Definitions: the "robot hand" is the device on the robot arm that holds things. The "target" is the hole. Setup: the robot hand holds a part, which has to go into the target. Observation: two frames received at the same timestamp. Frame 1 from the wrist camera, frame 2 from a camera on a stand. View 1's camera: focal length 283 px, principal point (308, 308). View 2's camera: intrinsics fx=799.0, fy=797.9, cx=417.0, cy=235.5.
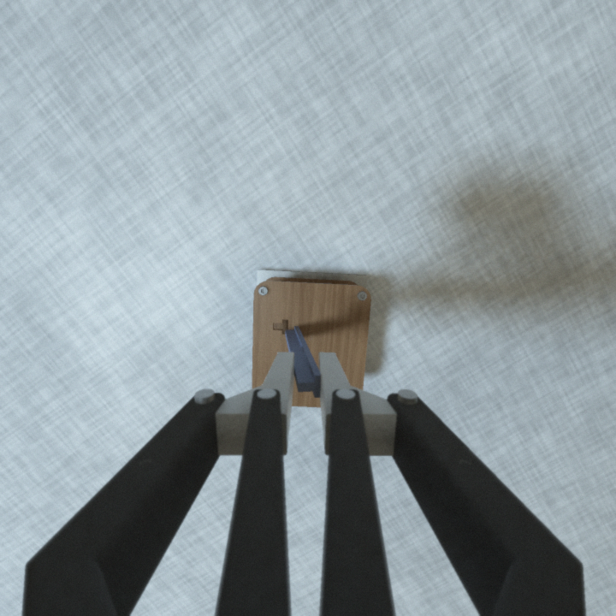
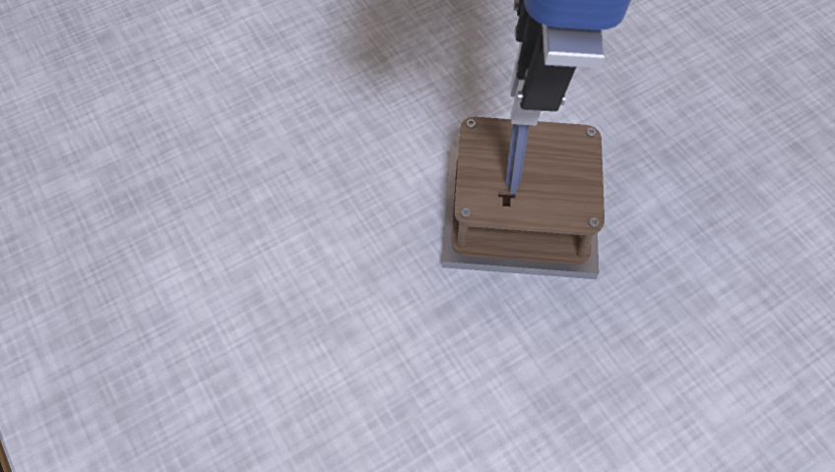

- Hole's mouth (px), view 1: (280, 326)
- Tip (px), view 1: (291, 332)
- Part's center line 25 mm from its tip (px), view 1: (295, 344)
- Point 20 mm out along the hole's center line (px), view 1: (277, 336)
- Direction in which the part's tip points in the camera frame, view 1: [-0.13, -0.15, 0.98]
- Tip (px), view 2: (512, 188)
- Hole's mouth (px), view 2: (506, 199)
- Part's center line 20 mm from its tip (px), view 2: (516, 161)
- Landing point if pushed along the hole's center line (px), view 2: (512, 188)
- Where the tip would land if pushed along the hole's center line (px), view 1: (291, 332)

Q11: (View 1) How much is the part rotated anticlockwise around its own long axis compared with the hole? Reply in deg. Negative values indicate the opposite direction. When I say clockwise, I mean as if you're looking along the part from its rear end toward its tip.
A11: +3

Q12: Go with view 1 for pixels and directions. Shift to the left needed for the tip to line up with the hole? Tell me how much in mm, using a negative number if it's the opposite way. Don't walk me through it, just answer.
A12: +6.2

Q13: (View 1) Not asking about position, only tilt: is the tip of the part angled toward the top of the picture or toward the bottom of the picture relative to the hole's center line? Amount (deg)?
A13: 1 deg down

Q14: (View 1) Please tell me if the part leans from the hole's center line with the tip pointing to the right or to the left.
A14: Left

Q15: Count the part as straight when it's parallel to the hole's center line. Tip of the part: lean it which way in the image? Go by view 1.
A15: Right

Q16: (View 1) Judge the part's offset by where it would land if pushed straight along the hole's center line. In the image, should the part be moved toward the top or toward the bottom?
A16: Top

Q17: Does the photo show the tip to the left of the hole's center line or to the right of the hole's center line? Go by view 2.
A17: Right

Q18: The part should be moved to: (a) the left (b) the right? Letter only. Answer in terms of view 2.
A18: a
